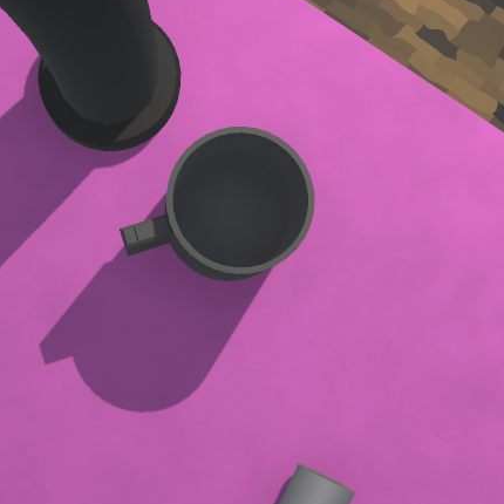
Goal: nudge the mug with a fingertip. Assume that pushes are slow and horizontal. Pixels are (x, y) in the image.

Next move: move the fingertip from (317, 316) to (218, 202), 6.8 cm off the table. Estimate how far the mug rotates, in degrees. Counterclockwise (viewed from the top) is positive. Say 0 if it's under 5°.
0
